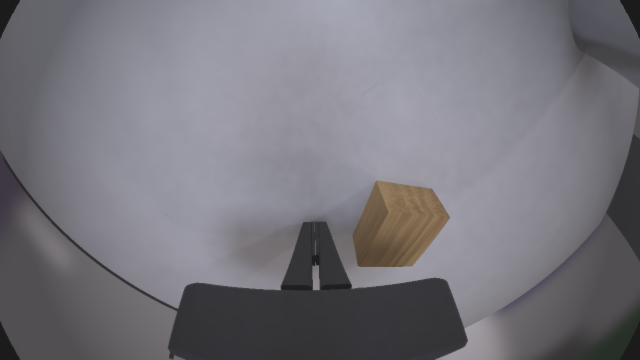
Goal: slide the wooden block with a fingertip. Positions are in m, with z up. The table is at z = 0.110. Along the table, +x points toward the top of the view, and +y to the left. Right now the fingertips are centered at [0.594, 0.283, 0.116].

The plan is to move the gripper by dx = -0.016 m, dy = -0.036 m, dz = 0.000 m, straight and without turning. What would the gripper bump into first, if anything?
The wooden block

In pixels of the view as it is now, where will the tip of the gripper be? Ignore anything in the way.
[367, 240]

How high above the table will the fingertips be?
0.006 m
